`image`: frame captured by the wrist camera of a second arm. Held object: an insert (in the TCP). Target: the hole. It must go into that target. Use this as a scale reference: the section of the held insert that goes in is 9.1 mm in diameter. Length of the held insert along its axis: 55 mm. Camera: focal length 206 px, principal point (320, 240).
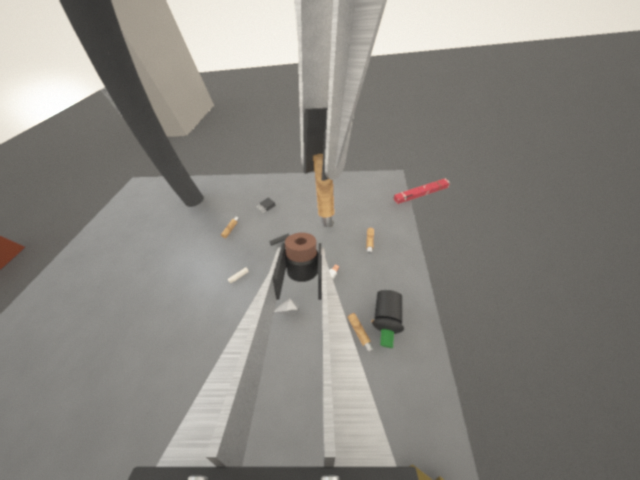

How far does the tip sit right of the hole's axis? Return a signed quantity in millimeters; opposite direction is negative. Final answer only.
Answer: 21
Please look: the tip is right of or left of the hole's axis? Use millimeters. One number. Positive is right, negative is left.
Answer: 21
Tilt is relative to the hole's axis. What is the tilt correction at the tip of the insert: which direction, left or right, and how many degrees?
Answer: Left, 4°
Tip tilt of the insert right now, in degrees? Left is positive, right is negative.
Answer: -4°
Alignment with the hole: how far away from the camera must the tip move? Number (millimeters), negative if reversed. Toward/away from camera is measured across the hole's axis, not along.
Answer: -22
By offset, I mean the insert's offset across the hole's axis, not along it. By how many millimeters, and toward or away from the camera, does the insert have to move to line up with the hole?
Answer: 22 mm toward the camera.
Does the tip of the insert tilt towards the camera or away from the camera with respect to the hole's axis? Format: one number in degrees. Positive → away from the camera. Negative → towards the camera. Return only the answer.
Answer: -3
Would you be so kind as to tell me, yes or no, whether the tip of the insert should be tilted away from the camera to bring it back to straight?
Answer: Yes
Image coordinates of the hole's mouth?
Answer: (300, 240)
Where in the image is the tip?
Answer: (327, 224)
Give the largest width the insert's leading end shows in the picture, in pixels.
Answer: 10 px
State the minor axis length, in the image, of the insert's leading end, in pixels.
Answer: 5 px
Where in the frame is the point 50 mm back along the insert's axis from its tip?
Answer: (323, 162)
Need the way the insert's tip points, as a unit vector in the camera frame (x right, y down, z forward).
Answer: [0.07, 0.85, 0.52]
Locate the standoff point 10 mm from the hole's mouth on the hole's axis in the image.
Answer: (300, 229)
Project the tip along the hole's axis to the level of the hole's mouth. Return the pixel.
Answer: (327, 225)
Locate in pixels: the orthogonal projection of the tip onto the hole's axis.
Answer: (300, 240)
